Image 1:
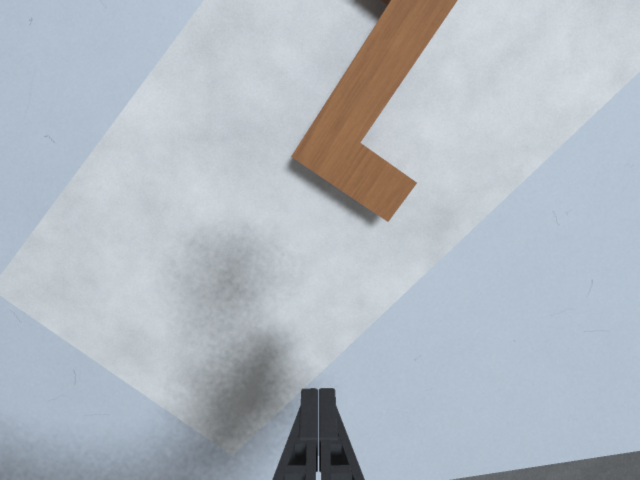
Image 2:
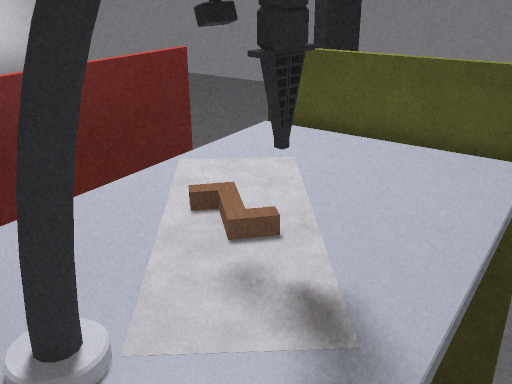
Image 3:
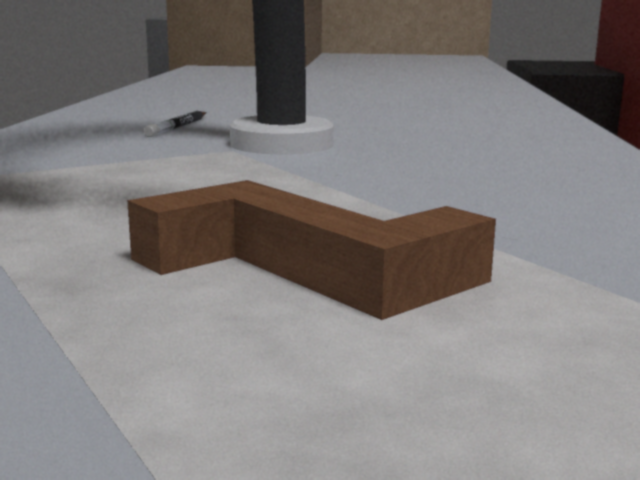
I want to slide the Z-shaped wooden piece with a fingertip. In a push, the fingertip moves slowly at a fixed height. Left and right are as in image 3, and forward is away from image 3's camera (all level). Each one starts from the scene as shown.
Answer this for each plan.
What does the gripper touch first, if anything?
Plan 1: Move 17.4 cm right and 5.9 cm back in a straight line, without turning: Nothing
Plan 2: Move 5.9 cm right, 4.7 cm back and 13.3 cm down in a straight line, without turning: The Z-shaped wooden piece
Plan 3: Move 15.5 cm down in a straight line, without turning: The table
